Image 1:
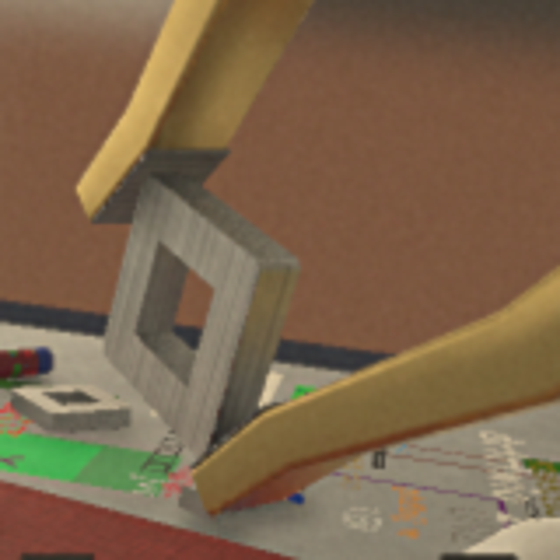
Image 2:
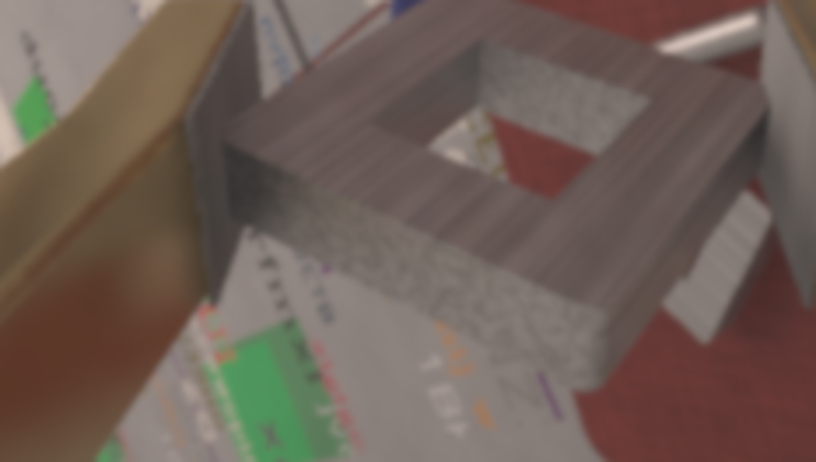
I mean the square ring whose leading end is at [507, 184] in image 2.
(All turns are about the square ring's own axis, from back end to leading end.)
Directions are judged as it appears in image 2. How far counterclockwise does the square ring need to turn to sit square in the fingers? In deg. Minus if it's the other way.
31

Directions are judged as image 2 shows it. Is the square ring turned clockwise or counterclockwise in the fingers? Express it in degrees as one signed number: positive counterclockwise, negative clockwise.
-31
